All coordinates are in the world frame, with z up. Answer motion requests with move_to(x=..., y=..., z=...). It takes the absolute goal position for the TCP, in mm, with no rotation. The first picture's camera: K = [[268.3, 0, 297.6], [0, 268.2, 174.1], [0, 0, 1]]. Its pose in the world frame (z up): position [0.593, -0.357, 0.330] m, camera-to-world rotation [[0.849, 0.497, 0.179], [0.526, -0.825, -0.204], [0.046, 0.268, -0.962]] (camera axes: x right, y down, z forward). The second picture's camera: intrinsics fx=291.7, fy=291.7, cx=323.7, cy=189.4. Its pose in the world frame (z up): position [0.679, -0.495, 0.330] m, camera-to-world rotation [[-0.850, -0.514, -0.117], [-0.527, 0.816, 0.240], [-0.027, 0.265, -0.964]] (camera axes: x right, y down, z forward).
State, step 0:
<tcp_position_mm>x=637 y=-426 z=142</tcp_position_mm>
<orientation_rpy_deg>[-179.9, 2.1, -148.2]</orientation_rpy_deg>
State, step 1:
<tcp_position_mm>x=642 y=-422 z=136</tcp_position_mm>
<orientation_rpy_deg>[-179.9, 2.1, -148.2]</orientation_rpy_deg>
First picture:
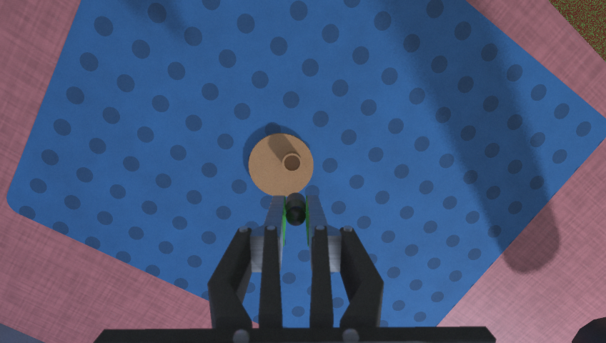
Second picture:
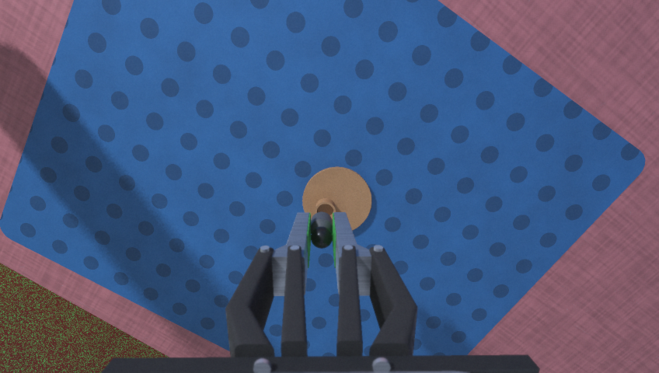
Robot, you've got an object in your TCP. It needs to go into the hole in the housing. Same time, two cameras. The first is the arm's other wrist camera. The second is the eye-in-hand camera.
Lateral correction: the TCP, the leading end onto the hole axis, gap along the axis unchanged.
move_to(x=632, y=-409, z=136)
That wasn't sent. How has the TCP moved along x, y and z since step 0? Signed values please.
x=5 y=4 z=-6
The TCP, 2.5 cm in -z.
move_to(x=642, y=-422, z=111)
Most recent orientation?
[-179.9, 2.1, -148.2]
